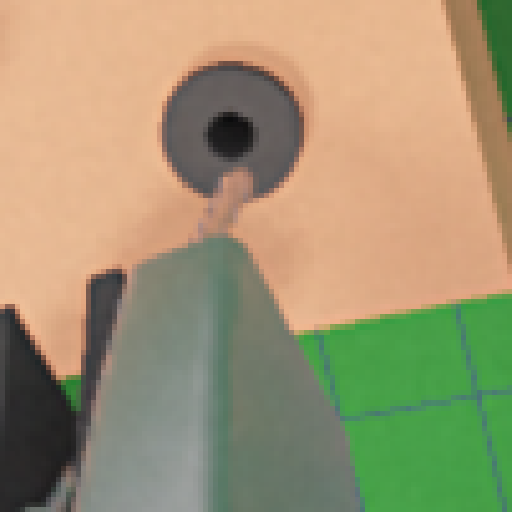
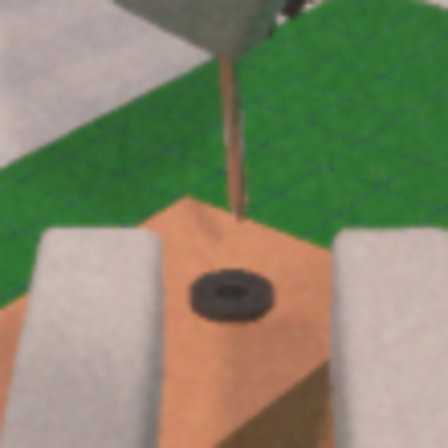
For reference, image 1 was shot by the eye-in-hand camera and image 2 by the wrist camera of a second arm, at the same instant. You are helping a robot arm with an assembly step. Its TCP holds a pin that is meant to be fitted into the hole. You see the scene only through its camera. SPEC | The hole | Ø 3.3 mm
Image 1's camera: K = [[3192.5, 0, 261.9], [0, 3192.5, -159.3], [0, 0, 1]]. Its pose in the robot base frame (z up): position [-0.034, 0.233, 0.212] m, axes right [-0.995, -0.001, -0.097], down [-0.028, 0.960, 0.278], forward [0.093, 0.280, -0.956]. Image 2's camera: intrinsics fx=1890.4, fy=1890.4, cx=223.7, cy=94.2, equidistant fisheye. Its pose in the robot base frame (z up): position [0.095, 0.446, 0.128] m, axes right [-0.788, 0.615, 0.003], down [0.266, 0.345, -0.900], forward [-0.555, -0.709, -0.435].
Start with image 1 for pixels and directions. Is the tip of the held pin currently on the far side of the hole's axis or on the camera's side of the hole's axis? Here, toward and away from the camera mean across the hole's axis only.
camera's side
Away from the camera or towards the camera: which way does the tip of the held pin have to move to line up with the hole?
away
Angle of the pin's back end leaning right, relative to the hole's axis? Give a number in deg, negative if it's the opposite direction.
-6
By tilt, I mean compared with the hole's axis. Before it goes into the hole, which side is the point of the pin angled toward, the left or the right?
It's angled toward the right.
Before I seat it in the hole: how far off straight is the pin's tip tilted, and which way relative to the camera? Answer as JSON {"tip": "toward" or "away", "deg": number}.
{"tip": "toward", "deg": 4}
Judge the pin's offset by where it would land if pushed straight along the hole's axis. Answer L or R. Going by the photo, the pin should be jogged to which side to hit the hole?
L
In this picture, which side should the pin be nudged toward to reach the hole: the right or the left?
It should be nudged toward the left.
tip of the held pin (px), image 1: (246,168)
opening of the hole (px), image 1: (231,136)
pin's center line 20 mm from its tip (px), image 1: (170,310)
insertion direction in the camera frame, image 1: [0.10, -0.28, 0.96]
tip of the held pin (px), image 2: (240,224)
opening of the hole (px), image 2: (231,291)
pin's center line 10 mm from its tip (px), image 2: (234,146)
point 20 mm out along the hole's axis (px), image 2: (232,126)
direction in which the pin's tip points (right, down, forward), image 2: [0.07, 0.85, 0.52]
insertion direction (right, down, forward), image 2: [0.00, 0.90, 0.44]
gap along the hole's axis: 7.3 mm
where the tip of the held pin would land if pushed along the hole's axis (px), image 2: (239,282)
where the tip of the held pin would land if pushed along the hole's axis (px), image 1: (258,125)
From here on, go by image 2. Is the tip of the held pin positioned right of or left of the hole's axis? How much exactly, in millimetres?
0.9 mm right
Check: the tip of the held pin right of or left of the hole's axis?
right
